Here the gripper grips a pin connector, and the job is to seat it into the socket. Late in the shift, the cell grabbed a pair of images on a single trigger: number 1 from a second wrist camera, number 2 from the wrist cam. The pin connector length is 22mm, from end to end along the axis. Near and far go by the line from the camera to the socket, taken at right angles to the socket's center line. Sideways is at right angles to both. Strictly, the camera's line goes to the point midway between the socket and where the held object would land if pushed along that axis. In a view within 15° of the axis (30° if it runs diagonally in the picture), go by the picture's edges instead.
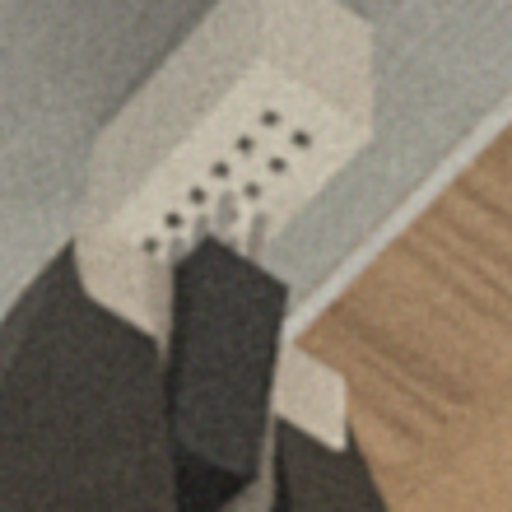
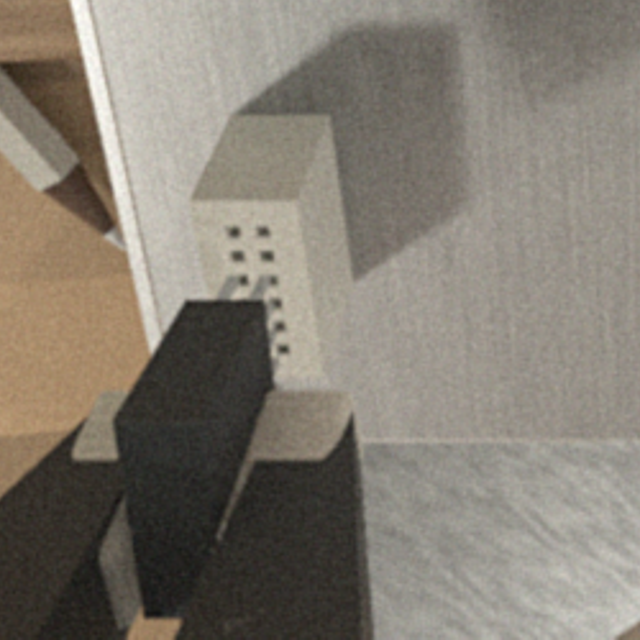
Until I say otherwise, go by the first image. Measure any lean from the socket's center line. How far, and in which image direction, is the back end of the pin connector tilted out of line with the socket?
5° to the left
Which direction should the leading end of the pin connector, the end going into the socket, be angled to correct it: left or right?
left
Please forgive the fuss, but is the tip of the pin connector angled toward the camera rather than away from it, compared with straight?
Yes
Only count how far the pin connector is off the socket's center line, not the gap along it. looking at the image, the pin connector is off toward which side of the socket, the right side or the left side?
the left side
